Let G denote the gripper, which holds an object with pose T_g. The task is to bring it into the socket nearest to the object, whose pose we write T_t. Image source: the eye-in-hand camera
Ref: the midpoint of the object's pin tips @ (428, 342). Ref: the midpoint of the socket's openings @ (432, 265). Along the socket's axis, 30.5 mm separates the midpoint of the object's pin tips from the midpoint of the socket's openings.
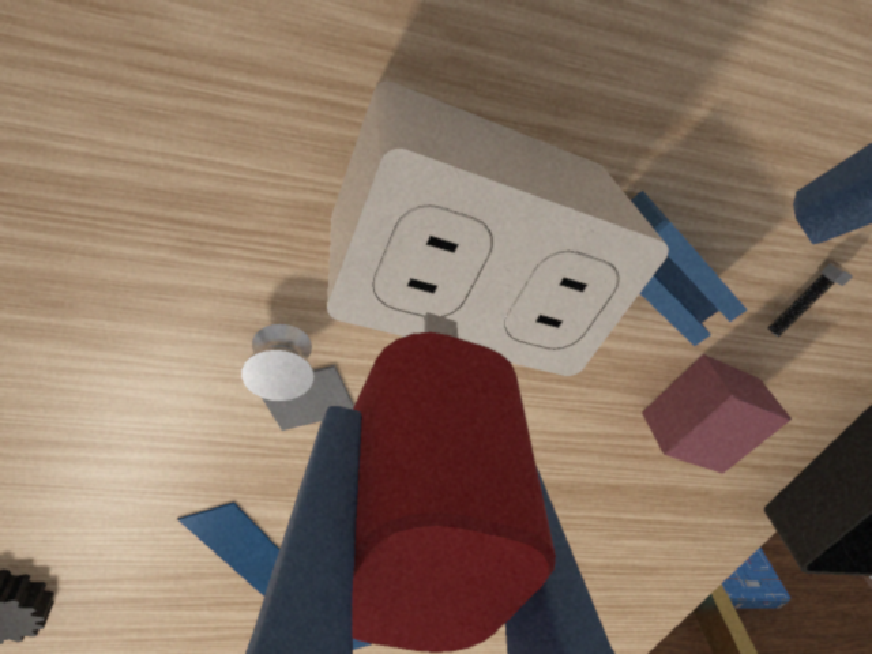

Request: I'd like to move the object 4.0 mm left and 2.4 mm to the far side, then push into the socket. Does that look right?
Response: Not yet. That move goes the wrong way. Tilt the object's back end 4° right and 3° to the far side, pivoting on its tip. Move the object 4.0 mm right and 2.4 mm to the far side. Then guide it straight in.
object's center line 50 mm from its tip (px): (436, 579)
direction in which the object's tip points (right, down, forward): [-0.03, -0.60, 0.80]
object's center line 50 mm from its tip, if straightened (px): (467, 583)
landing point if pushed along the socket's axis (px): (414, 260)
